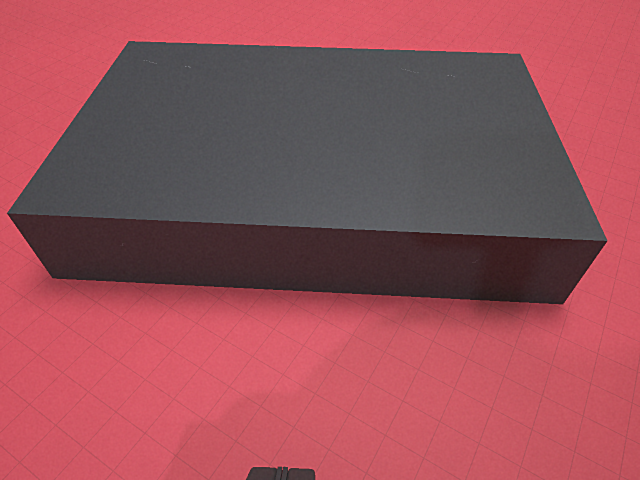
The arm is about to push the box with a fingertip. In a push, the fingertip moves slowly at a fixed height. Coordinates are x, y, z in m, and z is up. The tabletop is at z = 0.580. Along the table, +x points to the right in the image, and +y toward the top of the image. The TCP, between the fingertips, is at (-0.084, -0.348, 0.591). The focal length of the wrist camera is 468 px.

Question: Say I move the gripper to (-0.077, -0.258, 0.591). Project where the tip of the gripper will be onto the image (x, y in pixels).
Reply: (313, 220)

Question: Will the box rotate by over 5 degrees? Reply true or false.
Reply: false
